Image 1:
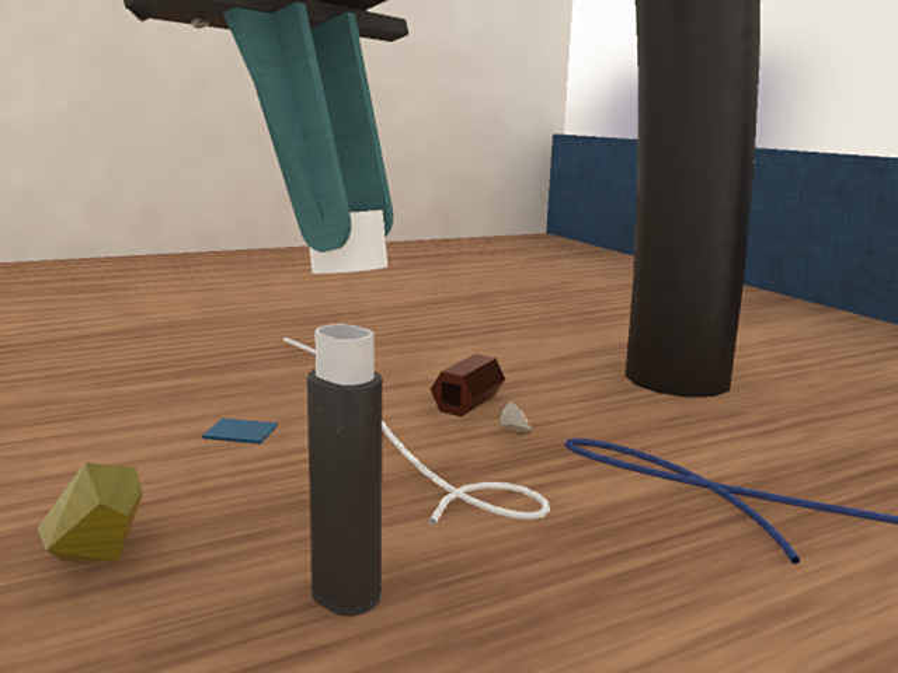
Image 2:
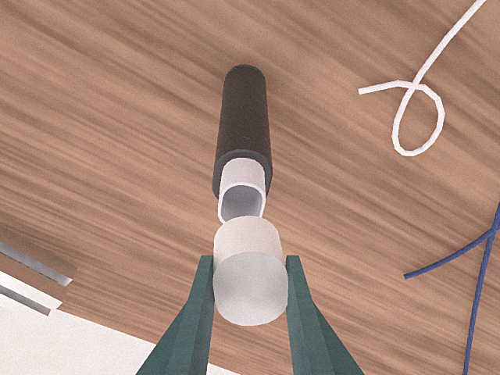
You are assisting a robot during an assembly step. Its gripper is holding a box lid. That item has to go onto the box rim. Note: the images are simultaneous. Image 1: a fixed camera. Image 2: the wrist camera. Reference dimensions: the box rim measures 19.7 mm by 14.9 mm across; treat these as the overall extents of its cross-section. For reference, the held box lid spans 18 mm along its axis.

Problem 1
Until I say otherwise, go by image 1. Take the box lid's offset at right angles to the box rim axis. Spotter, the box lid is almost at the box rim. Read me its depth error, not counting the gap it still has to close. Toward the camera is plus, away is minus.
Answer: -1 mm

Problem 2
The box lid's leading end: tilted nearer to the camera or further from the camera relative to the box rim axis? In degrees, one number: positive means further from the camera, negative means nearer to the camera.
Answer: -8

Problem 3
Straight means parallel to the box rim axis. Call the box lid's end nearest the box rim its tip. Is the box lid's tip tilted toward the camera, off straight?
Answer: Yes.

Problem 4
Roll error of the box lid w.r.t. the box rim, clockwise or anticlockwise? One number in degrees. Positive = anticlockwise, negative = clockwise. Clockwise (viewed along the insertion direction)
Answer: 14

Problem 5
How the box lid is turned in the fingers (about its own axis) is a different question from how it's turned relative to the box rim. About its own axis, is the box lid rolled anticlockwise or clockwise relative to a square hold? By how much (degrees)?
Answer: Anticlockwise, 4 degrees

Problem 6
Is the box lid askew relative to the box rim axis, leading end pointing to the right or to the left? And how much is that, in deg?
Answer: Right, 6 degrees
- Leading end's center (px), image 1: [350, 270]
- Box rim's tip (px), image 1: [344, 332]
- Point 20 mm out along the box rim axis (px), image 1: [343, 271]
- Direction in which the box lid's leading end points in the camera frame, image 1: [0.08, 0.98, 0.16]
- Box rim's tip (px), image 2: [241, 206]
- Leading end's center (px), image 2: [247, 250]
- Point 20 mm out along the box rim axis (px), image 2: [240, 248]
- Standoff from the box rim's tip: 20 mm
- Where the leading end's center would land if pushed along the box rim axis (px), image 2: [247, 208]
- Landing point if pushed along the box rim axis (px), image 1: [350, 331]
